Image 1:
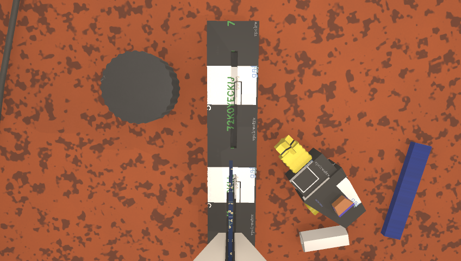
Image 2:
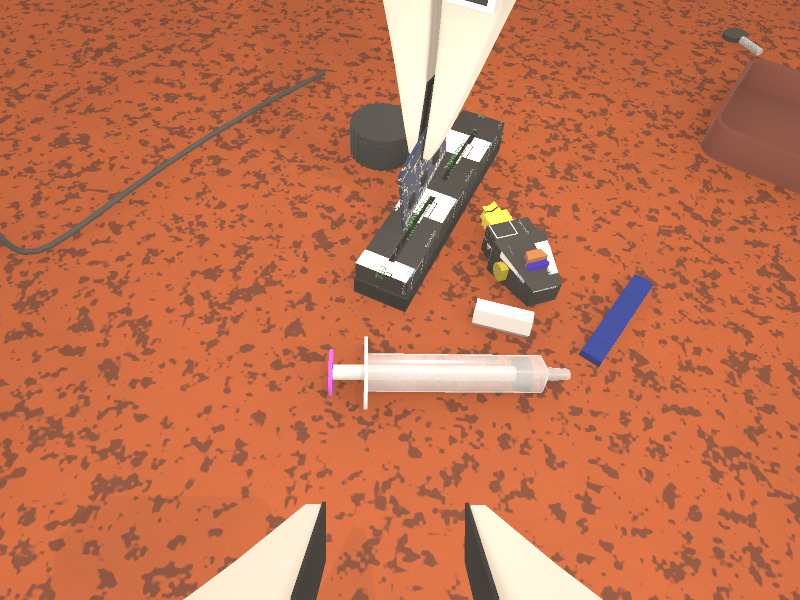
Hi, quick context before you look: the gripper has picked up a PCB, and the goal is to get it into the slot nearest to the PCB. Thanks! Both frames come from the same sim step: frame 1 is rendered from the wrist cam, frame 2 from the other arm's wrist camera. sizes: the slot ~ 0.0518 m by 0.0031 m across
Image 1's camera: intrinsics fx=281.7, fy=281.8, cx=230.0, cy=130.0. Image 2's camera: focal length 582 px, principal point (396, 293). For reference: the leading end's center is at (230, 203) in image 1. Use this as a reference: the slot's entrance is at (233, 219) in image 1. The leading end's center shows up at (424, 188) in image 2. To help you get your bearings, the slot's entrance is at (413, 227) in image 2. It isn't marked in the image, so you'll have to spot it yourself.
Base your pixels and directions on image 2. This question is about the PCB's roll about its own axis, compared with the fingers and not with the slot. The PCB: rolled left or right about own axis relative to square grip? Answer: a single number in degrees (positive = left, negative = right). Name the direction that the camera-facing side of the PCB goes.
0
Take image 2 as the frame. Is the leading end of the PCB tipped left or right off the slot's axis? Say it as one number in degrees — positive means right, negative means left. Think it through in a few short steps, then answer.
Leading end at (424, 188)
30 mm back along its center line: (424, 149)
If it were straight, that would be at (430, 139)
The difference has a component of 5.2 px left
At about 2.19 px/mm, that's 5.2 / 2.19 = 2.4 mm
Its back end leans asin(2.4 / 30) = 5° that way, so its leading end points right
Answer: 5
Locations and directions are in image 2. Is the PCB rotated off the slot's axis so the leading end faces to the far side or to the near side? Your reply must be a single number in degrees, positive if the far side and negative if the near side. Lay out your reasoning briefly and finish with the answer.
If it were straight, the PCB would be seen about 49° from end-on
It's seen about 36° from end-on
Its back end leans 49 - 36 = 13° to the near side, so its leading end points to the far side
Answer: 13
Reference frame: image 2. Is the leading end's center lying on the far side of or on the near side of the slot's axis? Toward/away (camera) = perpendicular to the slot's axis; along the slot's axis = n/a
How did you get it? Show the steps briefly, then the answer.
Image 2: leading end at (424, 188), slot at (413, 227)
Image 1: leading end at (230, 203), slot at (233, 219)
Let g be the gap along the axis, d the offset away from image 2's camera, and s the offset to the right in image 2
s ≈ 3.4 mm
In image 2 it looks 19.6 mm out along the axis: 0.71 g + 0.7 d - 0.01 s = 19.6
In image 1 it looks -7.7 mm out along the axis: 0.42 g - 0.86 d - 0.28 s = -7.7
Solving: g = 13.4 mm, d = 14.4 mm
Answer: Far side
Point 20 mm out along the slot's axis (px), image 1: (233, 236)
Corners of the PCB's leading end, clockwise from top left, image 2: (442, 152), (445, 153), (405, 227), (402, 226)
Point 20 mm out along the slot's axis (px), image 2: (416, 197)
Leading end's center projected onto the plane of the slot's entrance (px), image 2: (421, 208)
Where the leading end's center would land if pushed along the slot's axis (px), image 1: (230, 194)
